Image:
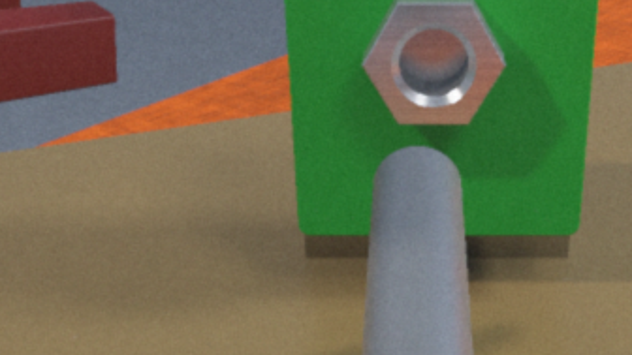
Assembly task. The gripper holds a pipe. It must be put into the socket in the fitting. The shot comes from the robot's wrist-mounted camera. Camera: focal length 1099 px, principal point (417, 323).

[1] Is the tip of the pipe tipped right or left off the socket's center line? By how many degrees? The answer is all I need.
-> 0°
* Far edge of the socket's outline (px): (434, 99)
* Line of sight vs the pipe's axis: 28°
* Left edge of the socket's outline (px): (398, 66)
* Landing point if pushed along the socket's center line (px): (417, 66)
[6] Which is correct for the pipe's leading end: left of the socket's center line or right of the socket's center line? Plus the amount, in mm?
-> 4.4 mm left
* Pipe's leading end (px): (417, 186)
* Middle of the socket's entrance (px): (433, 65)
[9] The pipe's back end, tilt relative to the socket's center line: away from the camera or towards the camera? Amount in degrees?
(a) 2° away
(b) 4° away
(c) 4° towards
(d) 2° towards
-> b
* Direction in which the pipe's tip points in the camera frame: [0.00, -0.58, 0.82]
